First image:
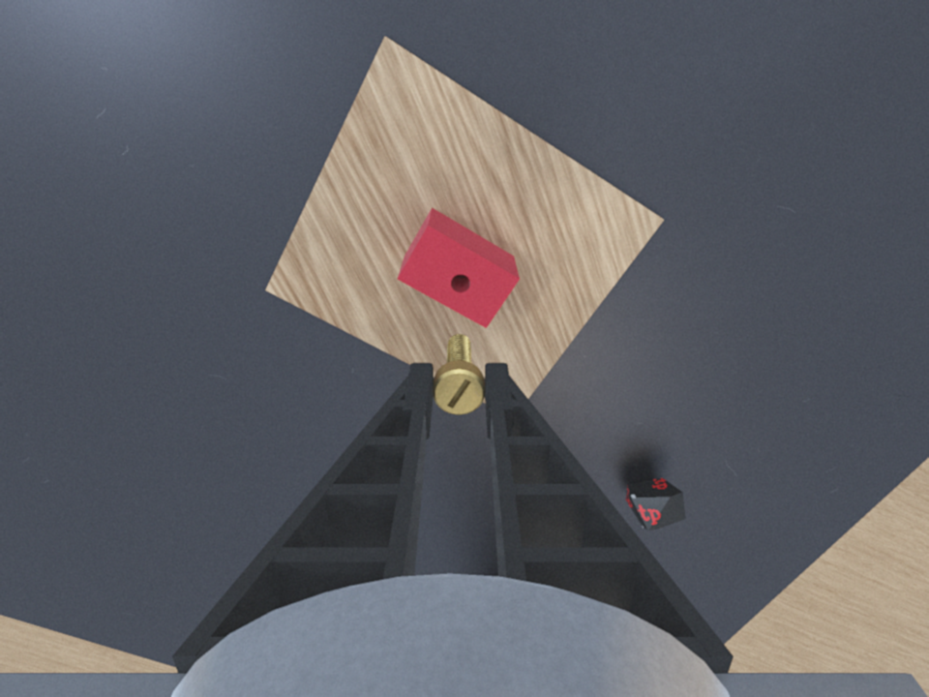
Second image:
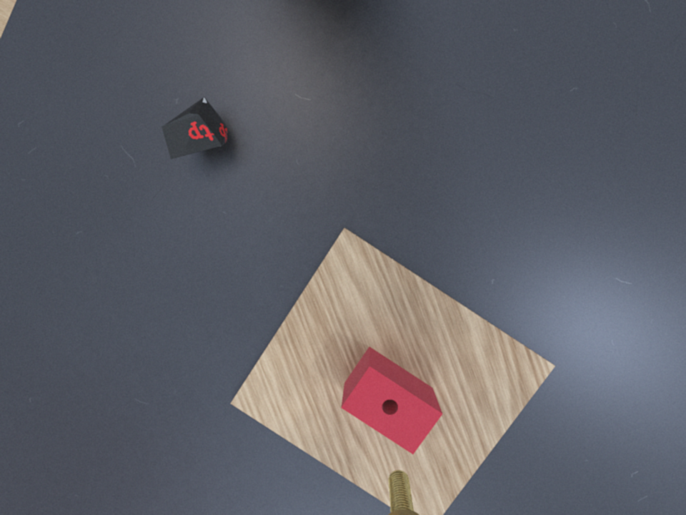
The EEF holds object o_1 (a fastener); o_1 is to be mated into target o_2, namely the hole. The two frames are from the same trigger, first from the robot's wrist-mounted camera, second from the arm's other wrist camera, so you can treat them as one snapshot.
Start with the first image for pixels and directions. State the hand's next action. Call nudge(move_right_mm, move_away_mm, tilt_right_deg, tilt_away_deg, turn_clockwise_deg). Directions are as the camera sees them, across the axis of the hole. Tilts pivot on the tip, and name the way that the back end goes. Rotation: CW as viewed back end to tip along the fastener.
nudge(0.1, 0.1, 0, 0, 0)
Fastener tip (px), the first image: [459, 343]
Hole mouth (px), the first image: [460, 283]
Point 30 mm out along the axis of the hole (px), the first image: [460, 310]
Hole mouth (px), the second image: [390, 407]
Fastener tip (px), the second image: [398, 479]
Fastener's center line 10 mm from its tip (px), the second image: [400, 496]
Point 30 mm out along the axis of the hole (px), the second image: [393, 437]
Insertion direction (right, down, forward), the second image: [0.06, -0.11, 0.99]
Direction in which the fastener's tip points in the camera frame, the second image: [0.06, -0.11, 0.99]
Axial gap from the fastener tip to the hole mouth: 59.3 mm
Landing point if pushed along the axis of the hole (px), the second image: [390, 407]
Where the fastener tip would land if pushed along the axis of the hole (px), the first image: [460, 283]
